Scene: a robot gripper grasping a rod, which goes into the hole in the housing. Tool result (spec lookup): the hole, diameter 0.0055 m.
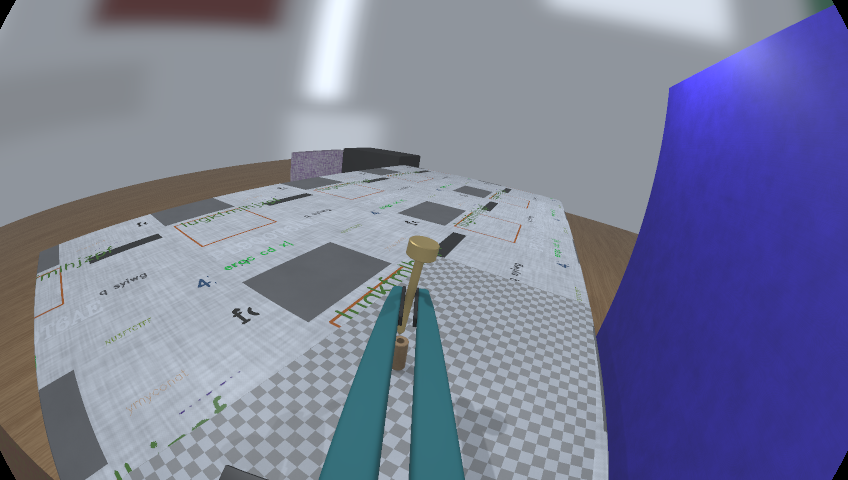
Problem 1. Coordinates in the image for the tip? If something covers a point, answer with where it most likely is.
(399, 333)

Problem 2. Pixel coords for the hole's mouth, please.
(400, 340)

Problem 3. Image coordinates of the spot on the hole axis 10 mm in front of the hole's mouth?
(402, 329)

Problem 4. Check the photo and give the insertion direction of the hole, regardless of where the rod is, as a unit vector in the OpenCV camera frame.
[-0.14, 0.92, 0.35]

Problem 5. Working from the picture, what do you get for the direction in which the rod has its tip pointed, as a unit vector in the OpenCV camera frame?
[-0.25, 0.90, 0.35]

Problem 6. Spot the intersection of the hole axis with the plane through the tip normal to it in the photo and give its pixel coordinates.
(402, 326)

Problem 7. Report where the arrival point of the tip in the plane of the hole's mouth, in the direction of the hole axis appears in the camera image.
(397, 348)

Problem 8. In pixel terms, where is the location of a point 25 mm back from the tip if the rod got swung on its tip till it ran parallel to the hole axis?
(403, 300)

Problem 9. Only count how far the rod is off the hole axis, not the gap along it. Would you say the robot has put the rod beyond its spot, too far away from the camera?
No

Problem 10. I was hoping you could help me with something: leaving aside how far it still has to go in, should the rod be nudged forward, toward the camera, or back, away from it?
back

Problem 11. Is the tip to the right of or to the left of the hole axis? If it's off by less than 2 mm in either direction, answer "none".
none

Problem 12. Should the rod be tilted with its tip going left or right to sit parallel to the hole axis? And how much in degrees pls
6° right

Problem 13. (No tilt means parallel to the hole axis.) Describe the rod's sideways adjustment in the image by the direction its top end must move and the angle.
Left, 6°

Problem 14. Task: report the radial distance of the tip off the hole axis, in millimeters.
8
